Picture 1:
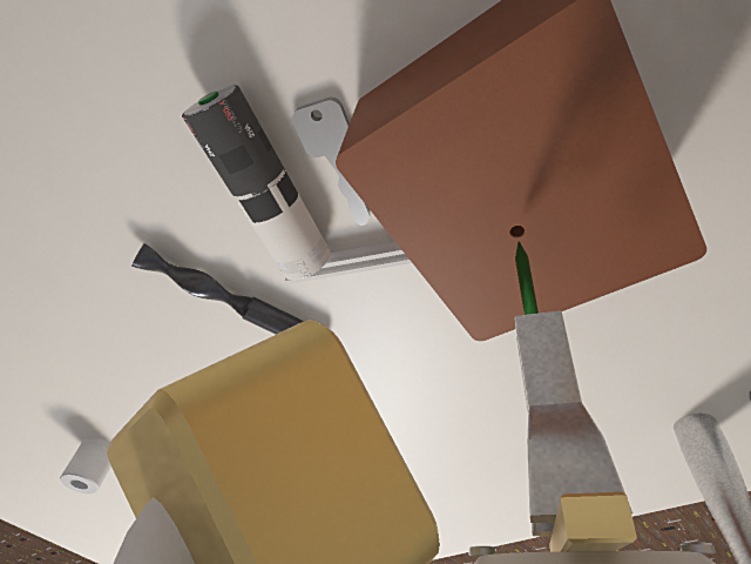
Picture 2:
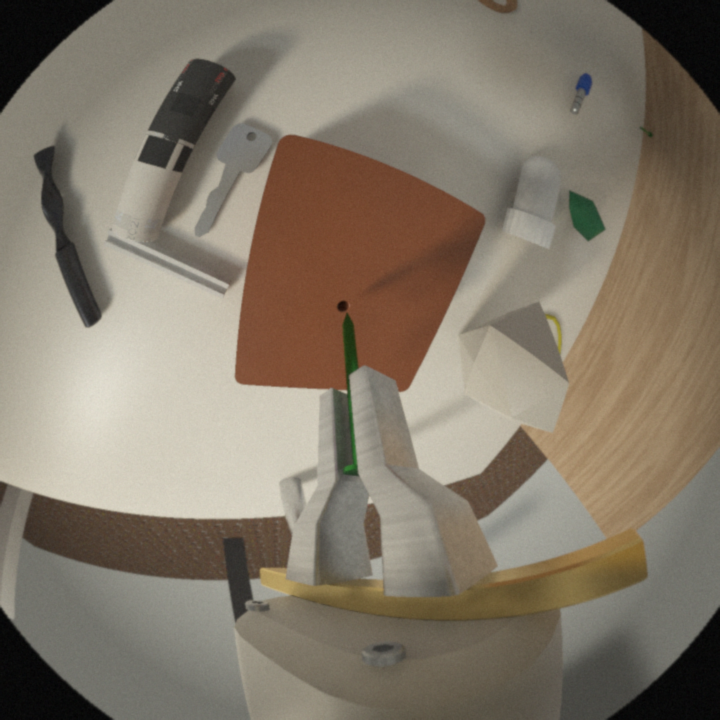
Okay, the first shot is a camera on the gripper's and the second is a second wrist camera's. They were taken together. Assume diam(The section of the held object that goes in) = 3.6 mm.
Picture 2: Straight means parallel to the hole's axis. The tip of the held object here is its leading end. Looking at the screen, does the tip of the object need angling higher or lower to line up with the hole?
Lower
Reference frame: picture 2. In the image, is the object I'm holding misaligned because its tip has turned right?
Yes
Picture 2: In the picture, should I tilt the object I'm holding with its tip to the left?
Yes
